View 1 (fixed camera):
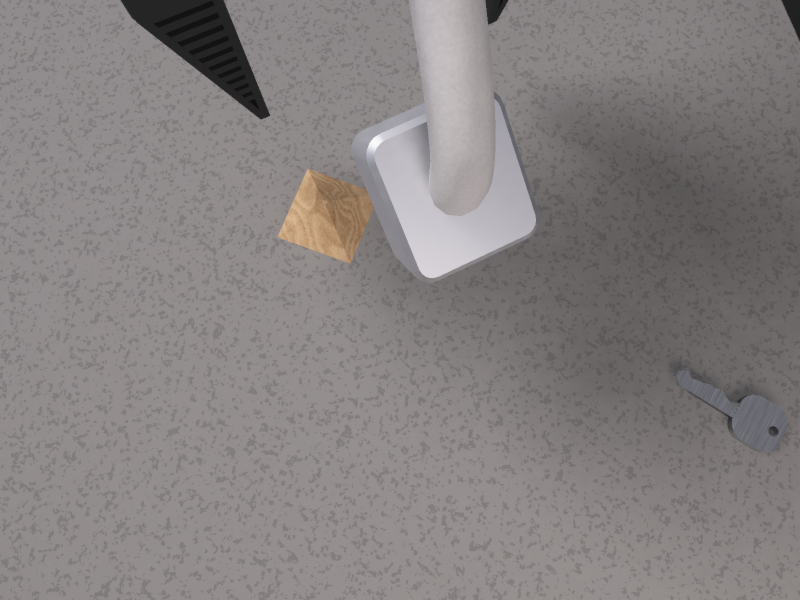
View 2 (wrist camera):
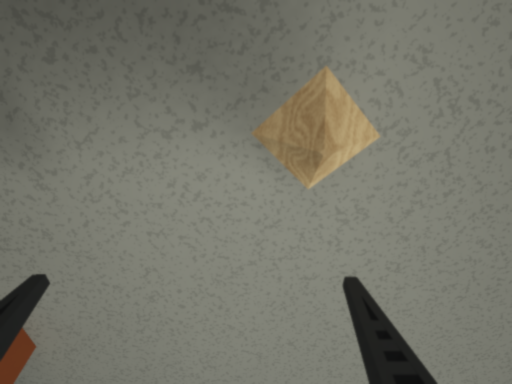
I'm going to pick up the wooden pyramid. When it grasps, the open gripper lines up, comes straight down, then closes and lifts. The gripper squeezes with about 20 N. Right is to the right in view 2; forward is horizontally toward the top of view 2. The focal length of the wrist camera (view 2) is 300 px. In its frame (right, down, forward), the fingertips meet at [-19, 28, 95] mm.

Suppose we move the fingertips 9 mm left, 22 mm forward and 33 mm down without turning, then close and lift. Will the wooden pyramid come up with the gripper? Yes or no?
No

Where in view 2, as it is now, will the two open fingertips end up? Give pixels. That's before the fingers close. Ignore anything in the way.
[52, 165] and [306, 168]
